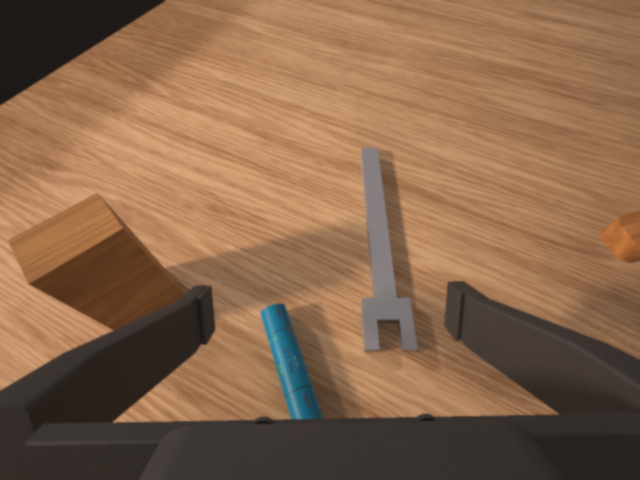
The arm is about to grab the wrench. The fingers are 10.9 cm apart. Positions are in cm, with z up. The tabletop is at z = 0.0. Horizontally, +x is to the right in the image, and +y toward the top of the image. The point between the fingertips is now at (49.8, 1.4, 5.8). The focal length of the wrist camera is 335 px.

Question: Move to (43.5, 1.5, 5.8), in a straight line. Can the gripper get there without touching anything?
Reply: No.
